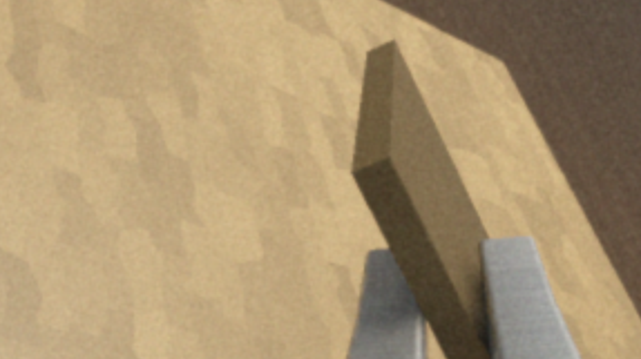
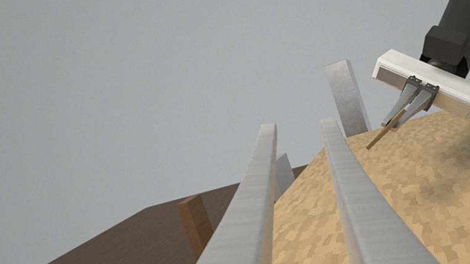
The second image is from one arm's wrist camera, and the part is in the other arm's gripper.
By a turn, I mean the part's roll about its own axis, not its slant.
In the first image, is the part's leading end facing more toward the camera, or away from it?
away
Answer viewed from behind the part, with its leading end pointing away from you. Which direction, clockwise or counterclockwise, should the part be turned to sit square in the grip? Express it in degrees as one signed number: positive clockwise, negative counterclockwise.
20
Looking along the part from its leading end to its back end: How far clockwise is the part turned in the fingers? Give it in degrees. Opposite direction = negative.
20
